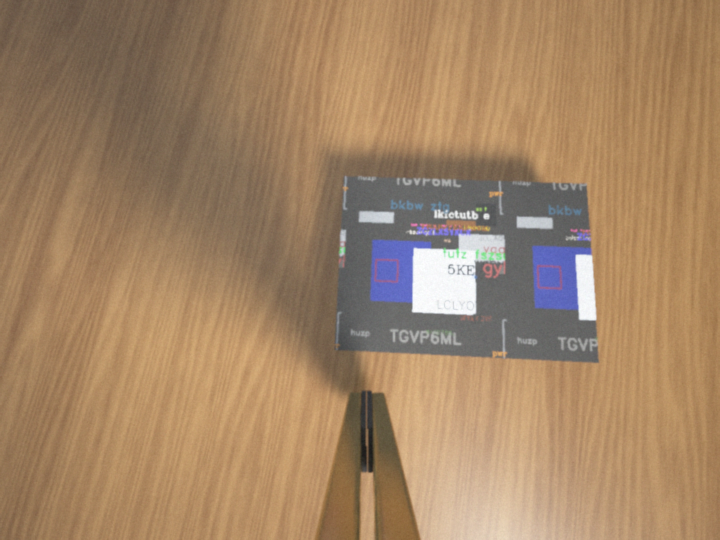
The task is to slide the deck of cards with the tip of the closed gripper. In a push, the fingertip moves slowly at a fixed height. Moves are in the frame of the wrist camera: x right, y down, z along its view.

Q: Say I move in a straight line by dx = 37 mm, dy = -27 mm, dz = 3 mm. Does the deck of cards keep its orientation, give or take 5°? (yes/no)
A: no

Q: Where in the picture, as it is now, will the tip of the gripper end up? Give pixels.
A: [474, 330]

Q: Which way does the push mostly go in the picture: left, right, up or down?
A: right

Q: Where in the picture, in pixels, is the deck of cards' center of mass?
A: [456, 267]

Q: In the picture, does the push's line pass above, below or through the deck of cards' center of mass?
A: Below it

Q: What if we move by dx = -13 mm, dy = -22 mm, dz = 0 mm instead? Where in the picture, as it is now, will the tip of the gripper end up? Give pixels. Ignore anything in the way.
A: [327, 345]
